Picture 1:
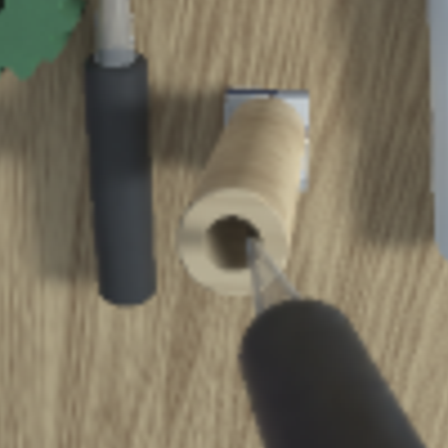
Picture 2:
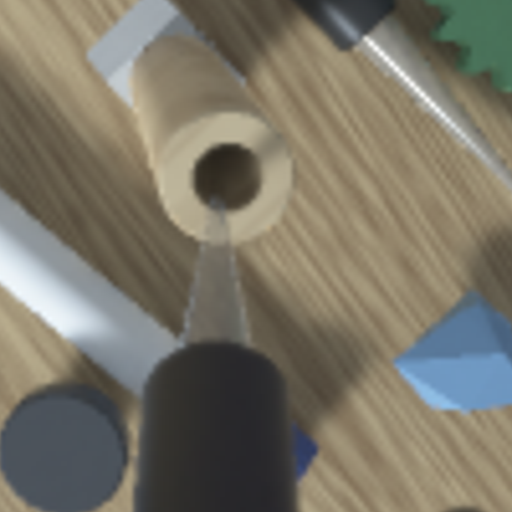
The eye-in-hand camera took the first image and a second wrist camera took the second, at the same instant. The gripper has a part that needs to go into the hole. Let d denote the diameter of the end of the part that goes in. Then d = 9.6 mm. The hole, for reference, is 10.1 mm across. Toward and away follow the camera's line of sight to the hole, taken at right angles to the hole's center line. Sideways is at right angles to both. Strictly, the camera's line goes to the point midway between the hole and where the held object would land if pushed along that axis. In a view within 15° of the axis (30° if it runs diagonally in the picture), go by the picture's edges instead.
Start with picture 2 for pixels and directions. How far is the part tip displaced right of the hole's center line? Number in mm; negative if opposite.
-2.9
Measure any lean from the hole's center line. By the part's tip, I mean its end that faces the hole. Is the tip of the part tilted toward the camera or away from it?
toward
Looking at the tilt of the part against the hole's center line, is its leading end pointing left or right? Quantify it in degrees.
10° right
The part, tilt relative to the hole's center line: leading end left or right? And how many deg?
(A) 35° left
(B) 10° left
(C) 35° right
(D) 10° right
D
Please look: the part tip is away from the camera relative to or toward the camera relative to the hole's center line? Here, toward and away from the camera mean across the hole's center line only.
Away
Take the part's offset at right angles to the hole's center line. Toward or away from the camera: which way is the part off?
Away from the camera
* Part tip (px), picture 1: [251, 242]
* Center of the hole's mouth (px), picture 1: [232, 244]
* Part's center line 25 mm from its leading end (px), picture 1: [272, 292]
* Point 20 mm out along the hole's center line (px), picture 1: [219, 287]
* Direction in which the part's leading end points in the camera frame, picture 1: [-0.29, -0.16, 0.94]
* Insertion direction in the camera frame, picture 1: [-0.09, -0.19, 0.98]
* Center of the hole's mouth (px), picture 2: [227, 178]
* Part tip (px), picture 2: [216, 203]
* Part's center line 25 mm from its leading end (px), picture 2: [216, 291]
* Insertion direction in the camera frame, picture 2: [-0.15, -0.31, 0.94]
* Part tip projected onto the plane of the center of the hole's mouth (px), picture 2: [215, 200]
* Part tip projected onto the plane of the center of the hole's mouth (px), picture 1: [252, 238]
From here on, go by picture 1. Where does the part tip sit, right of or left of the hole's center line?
Right
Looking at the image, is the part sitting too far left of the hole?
No
